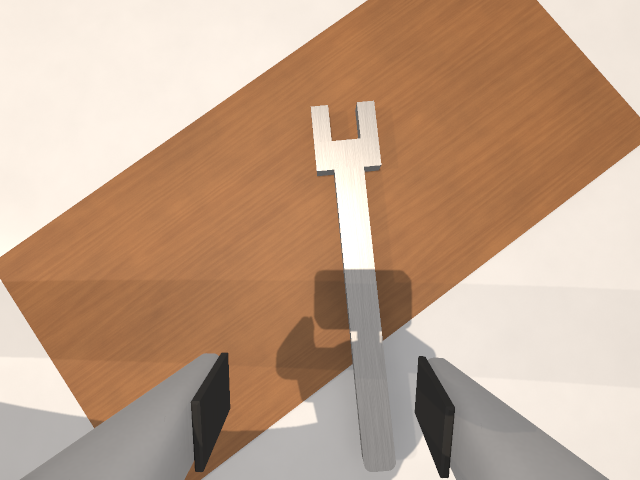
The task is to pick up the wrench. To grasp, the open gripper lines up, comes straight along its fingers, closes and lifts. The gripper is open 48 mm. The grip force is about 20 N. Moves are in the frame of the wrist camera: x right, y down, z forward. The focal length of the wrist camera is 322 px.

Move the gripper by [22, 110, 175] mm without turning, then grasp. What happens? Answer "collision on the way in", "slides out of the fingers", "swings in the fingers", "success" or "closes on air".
collision on the way in

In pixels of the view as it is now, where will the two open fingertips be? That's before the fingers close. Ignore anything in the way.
[318, 422] and [377, 423]

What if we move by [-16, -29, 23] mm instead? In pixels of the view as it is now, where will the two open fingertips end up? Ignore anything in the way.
[201, 261] and [347, 263]

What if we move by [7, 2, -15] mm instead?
[243, 421] and [470, 426]

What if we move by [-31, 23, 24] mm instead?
[156, 419] and [301, 422]

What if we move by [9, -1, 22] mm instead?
[276, 347] and [424, 350]
